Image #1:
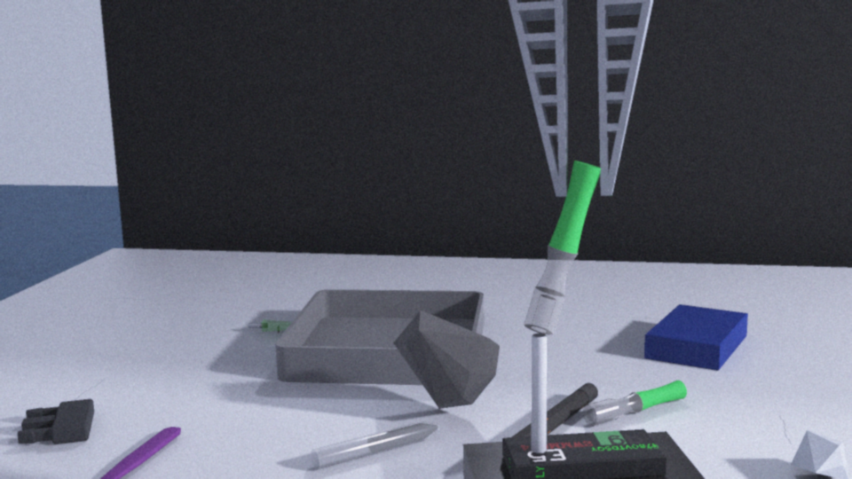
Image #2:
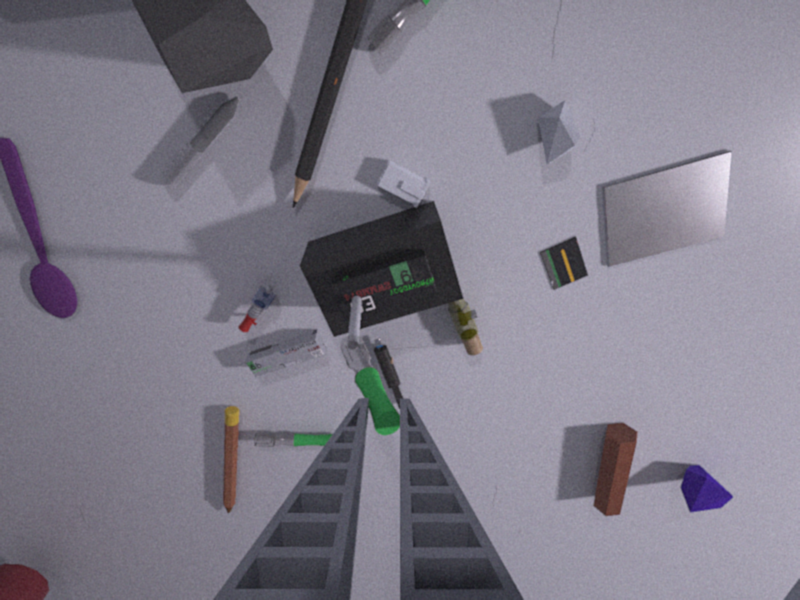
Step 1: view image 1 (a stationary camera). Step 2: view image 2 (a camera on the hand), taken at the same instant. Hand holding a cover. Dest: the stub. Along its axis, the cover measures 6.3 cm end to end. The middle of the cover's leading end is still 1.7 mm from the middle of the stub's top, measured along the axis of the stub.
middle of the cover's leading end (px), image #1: (538, 329)
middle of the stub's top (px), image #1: (539, 335)
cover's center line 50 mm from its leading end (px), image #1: (577, 199)
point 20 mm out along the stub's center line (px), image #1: (539, 282)
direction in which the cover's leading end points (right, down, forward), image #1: [-0.26, 0.95, 0.16]
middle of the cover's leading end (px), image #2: (351, 345)
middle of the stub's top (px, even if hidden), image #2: (352, 345)
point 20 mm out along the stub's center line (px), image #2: (350, 371)
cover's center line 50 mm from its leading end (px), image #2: (378, 402)
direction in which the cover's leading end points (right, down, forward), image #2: [-0.31, -0.36, 0.88]
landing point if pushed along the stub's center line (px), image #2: (351, 343)
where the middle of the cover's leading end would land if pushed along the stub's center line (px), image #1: (538, 333)
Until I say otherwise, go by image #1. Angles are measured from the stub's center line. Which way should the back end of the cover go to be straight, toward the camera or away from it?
Toward the camera, by 5°.
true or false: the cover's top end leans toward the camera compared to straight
false
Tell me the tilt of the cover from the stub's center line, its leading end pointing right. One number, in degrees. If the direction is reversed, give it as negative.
-16
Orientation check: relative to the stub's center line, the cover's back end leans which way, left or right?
right
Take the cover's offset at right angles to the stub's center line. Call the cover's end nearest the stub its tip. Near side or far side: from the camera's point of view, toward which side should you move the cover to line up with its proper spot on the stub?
Near side
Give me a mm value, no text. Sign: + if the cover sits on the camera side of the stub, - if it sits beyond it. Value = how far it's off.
-1.7
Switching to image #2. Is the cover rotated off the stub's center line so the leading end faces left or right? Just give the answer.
left
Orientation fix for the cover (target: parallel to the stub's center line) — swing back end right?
no
